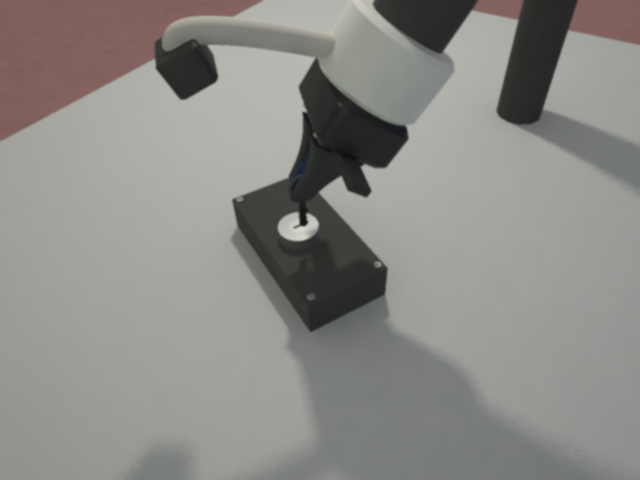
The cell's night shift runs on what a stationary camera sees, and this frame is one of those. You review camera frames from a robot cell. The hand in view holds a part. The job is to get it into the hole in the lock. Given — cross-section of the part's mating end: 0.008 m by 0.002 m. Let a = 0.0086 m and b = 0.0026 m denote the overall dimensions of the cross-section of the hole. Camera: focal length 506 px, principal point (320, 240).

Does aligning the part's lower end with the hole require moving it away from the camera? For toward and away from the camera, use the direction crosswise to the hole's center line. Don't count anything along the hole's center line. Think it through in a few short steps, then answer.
Tip at (304, 225), hole at (298, 226)
Gap along the axis ≈ 11.0 mm
Pushed straight in, it lands at (305, 236)
Its miss has a component of 10.8 px toward the camera
Scale that way ≈ 0.91 px/mm
Offset = 10.8 / 0.91 = 11.9 mm
=> Yes

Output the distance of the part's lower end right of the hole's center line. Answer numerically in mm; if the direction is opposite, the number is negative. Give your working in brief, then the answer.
Tip at (304, 225), hole at (298, 226)
Gap along the axis ≈ 11.0 mm
Pushed straight in, it lands at (305, 236)
Its miss has a component of 6.3 px right
Scale that way ≈ 1.3 px/mm
Offset = 6.3 / 1.3 = 4.8 mm
=> 4.8

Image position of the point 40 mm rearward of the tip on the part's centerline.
(301, 184)

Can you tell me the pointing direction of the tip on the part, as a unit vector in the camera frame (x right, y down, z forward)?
[0.03, 0.70, 0.71]

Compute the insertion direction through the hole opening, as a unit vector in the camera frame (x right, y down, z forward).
[0.03, 0.70, 0.71]

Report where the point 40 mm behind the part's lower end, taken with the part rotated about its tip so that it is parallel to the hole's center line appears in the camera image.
(301, 184)
